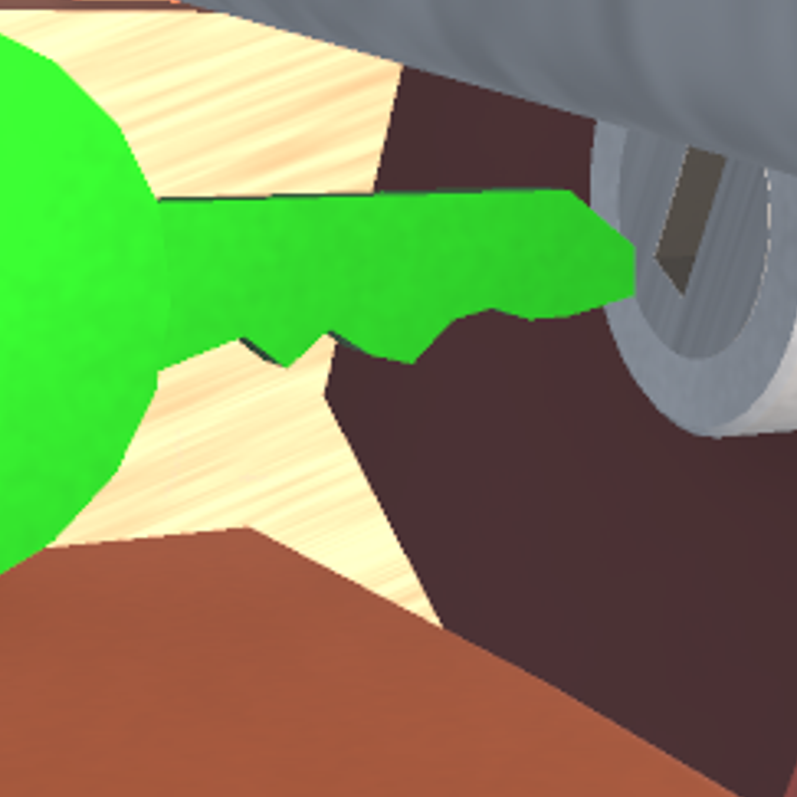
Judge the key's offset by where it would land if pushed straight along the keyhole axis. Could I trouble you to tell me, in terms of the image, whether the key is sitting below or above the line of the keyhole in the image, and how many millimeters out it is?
Below, 2.4 mm
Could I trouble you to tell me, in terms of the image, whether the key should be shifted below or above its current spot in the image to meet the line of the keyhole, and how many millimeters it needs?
Above, 2.4 mm
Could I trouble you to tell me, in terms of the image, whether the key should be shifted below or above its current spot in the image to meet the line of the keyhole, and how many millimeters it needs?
Above, 2.4 mm
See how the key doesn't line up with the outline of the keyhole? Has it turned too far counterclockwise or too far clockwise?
counterclockwise
